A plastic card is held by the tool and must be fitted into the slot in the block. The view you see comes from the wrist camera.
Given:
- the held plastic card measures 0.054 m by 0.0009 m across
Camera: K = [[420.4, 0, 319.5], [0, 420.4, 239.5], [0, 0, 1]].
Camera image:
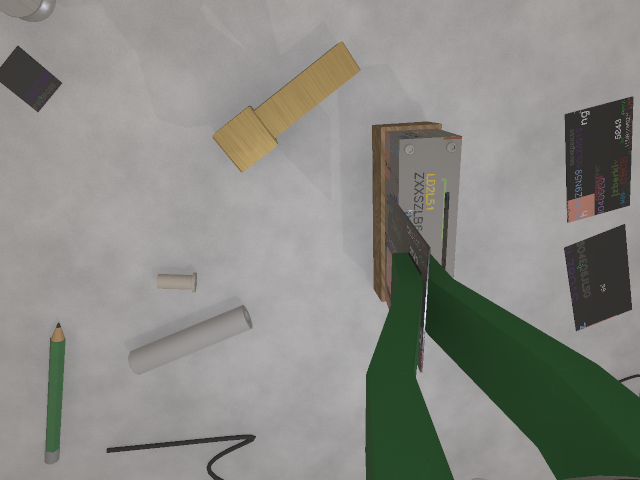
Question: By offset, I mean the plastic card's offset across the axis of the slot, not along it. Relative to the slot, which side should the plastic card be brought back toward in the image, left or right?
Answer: Right
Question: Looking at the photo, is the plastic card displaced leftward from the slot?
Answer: Yes
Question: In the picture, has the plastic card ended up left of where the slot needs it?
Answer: Yes
